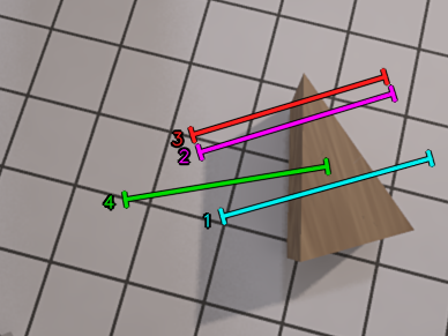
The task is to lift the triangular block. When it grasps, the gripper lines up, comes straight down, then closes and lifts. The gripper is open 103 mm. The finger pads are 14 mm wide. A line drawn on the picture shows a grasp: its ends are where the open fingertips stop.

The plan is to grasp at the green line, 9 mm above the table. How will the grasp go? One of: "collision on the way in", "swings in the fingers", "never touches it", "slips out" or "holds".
collision on the way in
